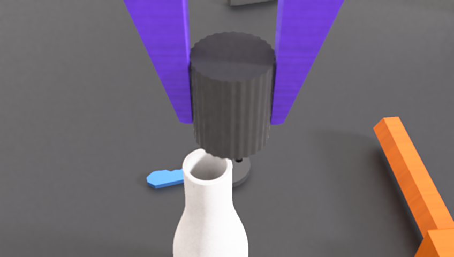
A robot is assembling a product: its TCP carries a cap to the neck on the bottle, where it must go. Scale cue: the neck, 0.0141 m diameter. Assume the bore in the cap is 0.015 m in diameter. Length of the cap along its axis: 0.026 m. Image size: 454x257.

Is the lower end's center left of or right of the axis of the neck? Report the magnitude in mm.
right, 7 mm

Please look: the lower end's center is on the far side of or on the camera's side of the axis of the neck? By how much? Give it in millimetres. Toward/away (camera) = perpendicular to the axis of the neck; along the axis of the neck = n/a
far side, 4 mm

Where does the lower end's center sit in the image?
(231, 132)

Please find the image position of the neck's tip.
(207, 165)

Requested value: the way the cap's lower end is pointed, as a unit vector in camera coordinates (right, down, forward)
[0.00, 0.72, 0.69]

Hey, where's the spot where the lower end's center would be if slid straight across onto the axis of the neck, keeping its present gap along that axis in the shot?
(206, 142)

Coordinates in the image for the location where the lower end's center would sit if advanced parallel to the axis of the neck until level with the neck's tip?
(231, 154)

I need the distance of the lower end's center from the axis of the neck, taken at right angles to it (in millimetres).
8 mm
